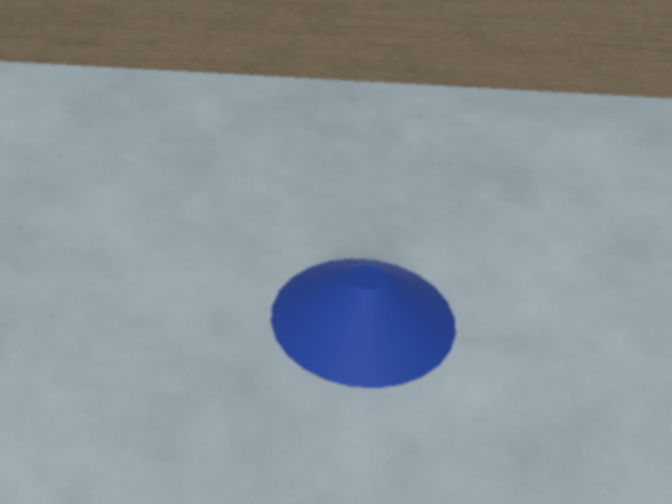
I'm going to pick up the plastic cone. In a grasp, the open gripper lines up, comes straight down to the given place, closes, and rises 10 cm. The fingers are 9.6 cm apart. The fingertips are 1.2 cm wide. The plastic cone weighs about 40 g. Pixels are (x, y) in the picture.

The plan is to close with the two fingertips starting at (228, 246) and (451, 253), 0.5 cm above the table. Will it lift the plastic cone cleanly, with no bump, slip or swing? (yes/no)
no
